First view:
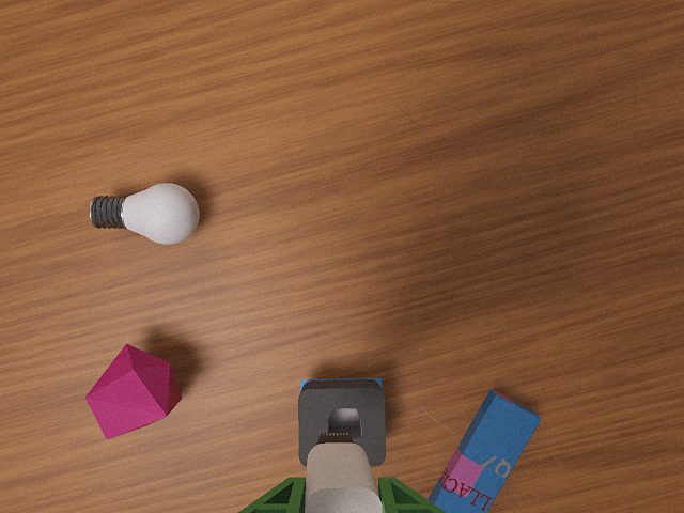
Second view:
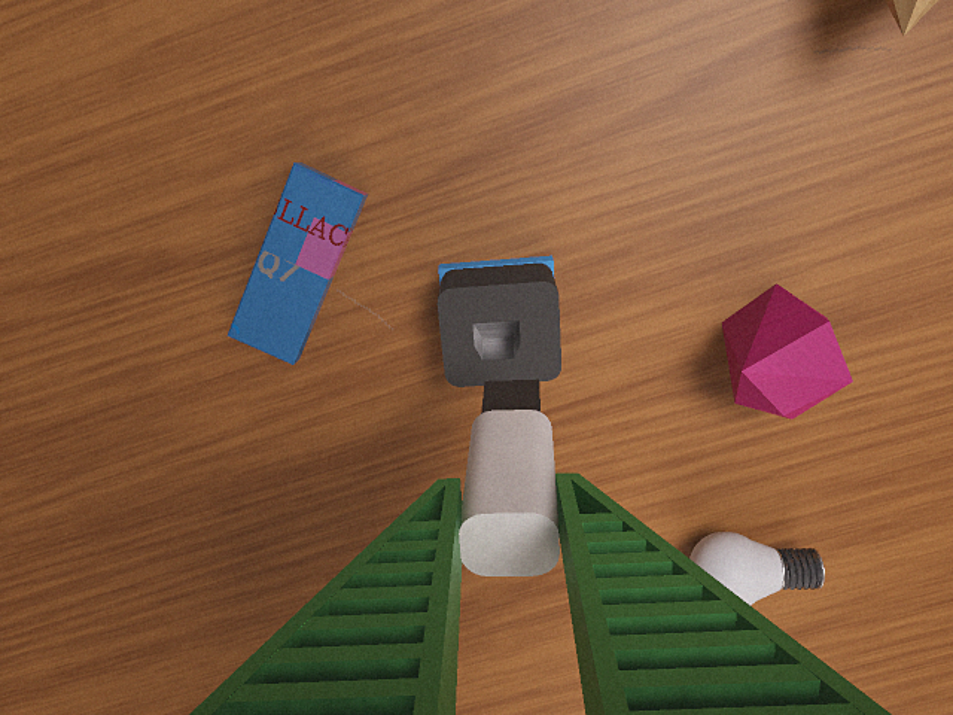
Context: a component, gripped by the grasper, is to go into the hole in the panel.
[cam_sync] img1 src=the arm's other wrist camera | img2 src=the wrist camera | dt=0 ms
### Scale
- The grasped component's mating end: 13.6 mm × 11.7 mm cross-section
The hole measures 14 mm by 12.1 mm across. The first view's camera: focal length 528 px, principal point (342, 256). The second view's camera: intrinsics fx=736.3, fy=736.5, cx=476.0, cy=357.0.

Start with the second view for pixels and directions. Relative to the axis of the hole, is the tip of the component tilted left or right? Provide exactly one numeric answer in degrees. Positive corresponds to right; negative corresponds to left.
3
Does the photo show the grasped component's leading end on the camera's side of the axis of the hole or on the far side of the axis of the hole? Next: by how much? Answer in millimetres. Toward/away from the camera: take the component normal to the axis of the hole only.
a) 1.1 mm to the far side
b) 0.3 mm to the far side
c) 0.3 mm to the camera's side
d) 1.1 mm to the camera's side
a
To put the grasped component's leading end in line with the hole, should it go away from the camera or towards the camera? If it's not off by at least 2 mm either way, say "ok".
ok
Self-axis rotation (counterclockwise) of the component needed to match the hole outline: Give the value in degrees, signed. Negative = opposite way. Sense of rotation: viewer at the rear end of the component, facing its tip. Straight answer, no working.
1
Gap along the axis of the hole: 39.2 mm
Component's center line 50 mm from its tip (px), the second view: (509, 520)
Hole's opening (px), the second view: (497, 341)
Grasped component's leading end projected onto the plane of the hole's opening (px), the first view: (336, 421)
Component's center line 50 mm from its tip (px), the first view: (342, 507)
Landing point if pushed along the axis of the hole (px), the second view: (508, 343)
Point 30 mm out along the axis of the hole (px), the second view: (499, 382)
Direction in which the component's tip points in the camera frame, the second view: [0.06, -0.41, 0.91]
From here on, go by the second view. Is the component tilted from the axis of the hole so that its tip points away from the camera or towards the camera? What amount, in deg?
Towards, 1°
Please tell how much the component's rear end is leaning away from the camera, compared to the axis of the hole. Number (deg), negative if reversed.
1
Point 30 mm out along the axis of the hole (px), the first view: (344, 445)
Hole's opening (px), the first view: (344, 423)
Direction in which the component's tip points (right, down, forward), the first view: [-0.05, 0.08, 1.00]
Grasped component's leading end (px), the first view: (335, 450)
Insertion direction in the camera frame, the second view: [0.01, -0.38, 0.92]
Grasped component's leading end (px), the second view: (512, 400)
